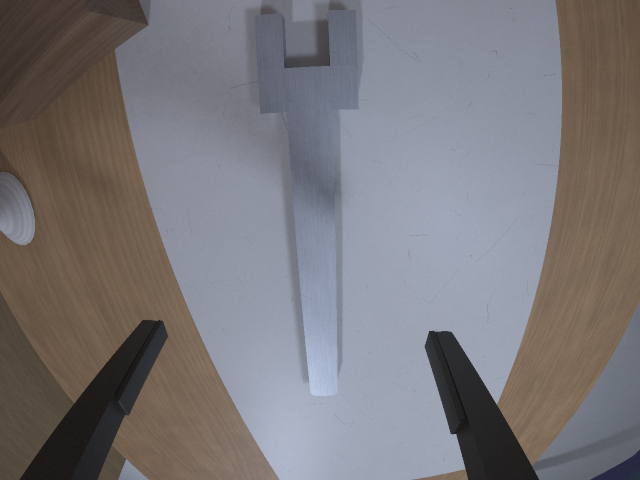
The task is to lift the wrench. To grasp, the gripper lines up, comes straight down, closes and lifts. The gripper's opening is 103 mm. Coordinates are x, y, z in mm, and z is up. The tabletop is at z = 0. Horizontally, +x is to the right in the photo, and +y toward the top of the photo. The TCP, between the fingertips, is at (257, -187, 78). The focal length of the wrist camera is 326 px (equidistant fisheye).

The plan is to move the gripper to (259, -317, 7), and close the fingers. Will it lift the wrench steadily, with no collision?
No
